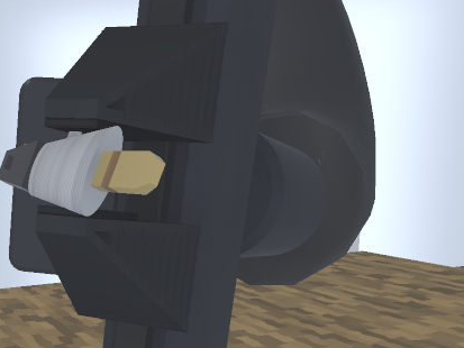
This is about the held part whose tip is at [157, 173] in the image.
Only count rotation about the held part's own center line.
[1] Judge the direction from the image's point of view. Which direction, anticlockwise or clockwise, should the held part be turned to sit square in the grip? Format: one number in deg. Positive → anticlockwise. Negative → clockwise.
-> 18
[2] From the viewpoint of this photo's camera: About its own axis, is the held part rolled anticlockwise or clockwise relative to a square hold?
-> clockwise
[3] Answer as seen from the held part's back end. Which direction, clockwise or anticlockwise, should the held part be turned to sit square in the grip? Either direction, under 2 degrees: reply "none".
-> clockwise
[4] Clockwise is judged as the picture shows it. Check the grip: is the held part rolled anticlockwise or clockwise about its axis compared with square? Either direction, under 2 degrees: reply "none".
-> clockwise
